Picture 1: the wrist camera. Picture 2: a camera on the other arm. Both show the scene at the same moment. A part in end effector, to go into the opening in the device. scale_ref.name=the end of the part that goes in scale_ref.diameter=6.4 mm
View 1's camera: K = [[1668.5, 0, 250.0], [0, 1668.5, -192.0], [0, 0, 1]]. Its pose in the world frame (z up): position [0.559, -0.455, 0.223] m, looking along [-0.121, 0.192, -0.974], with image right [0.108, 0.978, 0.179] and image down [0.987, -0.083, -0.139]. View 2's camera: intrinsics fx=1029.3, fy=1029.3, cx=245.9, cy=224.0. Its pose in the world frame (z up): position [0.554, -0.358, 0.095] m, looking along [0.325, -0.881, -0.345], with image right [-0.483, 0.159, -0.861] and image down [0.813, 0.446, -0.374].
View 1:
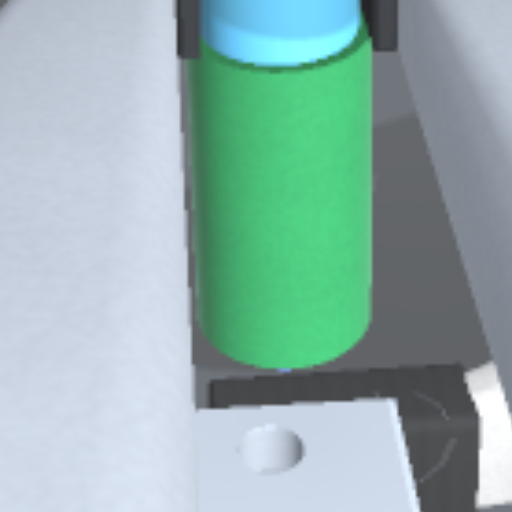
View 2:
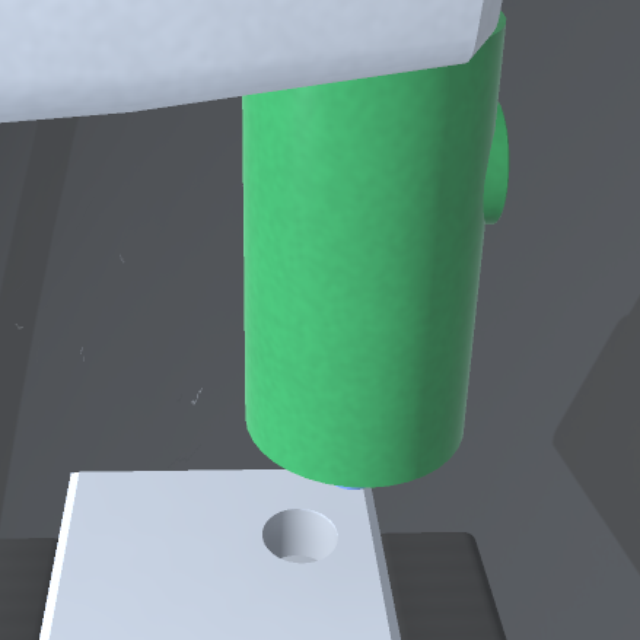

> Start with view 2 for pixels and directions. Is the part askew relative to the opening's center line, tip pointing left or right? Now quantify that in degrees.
Right, 1°
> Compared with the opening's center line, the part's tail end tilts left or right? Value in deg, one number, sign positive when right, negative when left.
-1
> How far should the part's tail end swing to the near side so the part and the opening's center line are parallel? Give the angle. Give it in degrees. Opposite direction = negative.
1
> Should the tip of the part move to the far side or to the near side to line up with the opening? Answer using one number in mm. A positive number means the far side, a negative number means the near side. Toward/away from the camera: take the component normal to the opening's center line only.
1.2
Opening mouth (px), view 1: (271, 449)
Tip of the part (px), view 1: (284, 354)
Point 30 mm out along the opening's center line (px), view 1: (270, 199)
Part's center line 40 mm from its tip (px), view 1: (278, 8)
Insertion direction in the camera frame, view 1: [0.01, 0.93, 0.37]
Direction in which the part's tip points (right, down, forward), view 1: [0.02, 0.93, 0.38]
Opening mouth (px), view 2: (300, 535)
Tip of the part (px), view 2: (351, 471)
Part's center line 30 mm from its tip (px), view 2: (366, 132)
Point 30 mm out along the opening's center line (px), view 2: (311, 232)
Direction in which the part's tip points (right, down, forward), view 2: [0.01, 0.90, 0.44]
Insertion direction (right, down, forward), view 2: [0.00, 0.89, 0.45]
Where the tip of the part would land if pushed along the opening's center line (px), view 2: (346, 548)
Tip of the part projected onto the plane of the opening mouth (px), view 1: (284, 421)
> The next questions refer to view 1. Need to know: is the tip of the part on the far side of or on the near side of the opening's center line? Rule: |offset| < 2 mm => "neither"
Far side
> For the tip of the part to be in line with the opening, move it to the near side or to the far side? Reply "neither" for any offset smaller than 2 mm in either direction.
Near side
